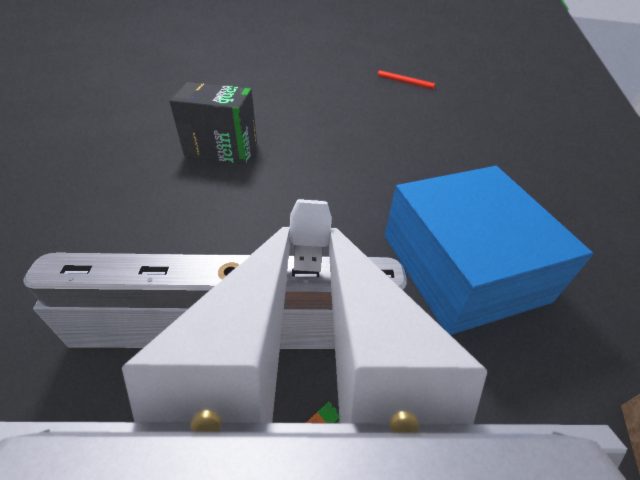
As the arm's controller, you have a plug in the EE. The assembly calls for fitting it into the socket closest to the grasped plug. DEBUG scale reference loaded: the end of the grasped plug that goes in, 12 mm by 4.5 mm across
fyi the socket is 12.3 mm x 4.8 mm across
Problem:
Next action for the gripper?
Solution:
Tilt the plug's tail end 3.4° left and 29.7° toward the camera, pivoting on its tip. Move the plug 0.6 mm left and 0.6 mm away from the camera. Then push it straight in.
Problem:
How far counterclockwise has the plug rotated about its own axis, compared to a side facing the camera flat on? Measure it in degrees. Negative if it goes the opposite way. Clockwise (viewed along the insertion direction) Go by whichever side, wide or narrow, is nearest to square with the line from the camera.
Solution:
1.7
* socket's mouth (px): [305, 272]
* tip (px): [307, 269]
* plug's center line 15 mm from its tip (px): [309, 236]
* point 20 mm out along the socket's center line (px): [306, 241]
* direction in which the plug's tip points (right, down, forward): [-0.08, 0.96, 0.28]
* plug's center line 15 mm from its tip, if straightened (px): [307, 246]
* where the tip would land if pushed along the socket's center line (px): [307, 273]
